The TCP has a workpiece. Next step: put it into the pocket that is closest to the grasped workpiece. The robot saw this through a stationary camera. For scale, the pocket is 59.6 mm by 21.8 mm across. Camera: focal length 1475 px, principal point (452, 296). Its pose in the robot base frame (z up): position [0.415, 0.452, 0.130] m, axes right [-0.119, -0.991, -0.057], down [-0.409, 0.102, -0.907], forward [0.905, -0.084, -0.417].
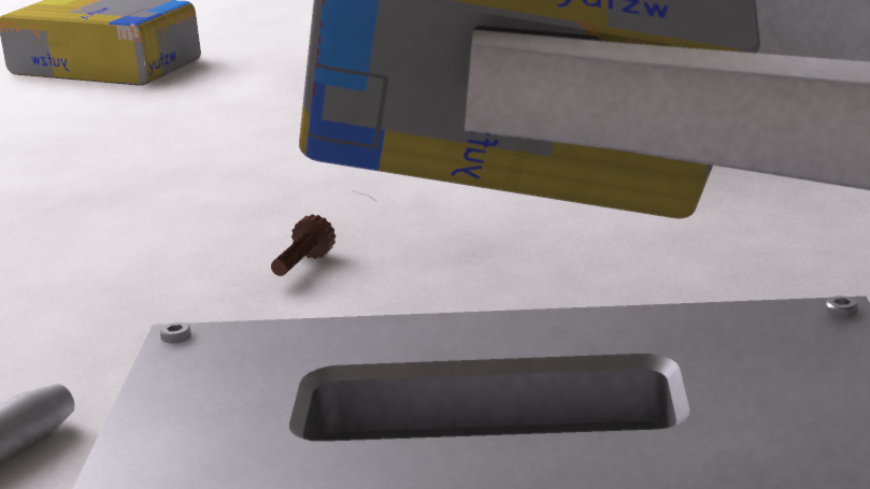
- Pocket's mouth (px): (488, 395)
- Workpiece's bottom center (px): (500, 145)
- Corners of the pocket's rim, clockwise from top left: (314, 371), (665, 357), (679, 422), (298, 435)
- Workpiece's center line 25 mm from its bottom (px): (533, 10)
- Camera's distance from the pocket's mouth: 24.1 cm
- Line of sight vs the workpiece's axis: 48°
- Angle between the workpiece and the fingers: 84°
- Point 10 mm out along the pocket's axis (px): (485, 340)
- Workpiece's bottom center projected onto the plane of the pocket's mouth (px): (512, 410)
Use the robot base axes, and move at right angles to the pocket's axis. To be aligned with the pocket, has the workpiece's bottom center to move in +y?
Yes
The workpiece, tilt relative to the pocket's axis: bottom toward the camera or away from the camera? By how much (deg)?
Away, 24°
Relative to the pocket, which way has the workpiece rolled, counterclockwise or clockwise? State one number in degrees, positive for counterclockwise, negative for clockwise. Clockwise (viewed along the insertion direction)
-1
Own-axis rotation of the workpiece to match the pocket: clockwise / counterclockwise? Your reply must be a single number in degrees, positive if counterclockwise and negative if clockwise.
1
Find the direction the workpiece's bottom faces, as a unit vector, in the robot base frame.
[0.43, 0.15, -0.89]
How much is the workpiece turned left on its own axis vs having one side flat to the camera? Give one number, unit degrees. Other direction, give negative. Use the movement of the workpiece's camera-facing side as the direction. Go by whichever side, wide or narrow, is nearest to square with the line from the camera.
-7
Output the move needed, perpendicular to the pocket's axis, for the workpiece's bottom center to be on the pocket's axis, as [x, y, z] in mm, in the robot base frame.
[5.8, 3.2, 0.0]
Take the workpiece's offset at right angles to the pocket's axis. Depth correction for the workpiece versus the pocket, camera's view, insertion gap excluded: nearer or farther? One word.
farther
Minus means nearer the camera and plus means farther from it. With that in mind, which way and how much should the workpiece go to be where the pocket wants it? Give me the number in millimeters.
+5.3 mm
